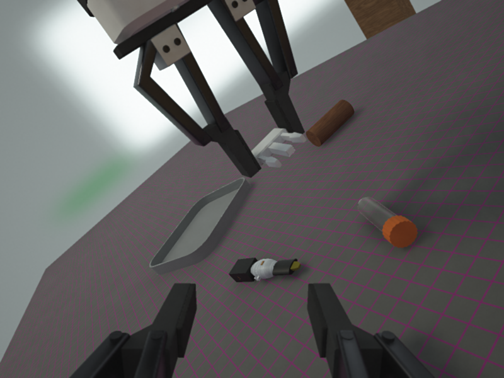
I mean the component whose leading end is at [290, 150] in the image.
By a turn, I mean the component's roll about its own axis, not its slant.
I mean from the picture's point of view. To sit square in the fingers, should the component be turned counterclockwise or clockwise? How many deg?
7 degrees clockwise
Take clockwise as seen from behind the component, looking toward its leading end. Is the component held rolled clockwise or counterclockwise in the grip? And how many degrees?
7 degrees clockwise
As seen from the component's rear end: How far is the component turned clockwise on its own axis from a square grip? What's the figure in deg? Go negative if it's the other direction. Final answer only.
7
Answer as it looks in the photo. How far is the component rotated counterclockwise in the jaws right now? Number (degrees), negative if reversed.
7
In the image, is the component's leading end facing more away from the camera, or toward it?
toward
